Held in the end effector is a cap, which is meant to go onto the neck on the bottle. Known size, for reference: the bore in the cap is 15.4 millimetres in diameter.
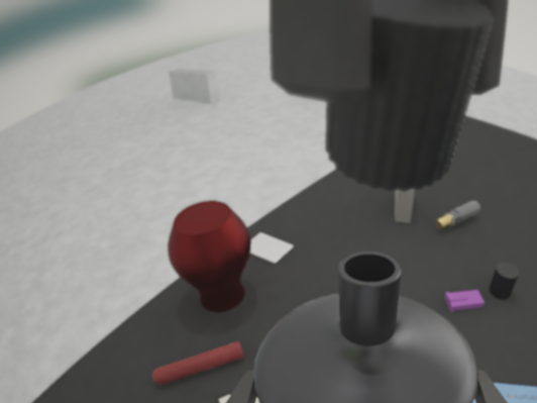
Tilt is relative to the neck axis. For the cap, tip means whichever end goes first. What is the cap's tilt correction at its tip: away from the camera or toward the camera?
The tip needs 21° toward the camera.
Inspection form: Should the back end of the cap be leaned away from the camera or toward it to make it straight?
The back end should be leaned 21° away from the camera.
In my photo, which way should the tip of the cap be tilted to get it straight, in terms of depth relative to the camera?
Toward the camera
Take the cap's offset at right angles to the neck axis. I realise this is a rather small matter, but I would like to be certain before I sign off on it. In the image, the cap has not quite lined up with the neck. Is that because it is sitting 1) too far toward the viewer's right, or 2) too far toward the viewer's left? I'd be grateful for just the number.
1
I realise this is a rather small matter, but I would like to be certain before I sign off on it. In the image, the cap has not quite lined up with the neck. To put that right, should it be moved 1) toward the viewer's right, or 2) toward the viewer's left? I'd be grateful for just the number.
2
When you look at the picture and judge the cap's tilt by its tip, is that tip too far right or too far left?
The tip is too far left.
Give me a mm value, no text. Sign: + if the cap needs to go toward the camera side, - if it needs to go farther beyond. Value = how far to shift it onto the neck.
-13.4
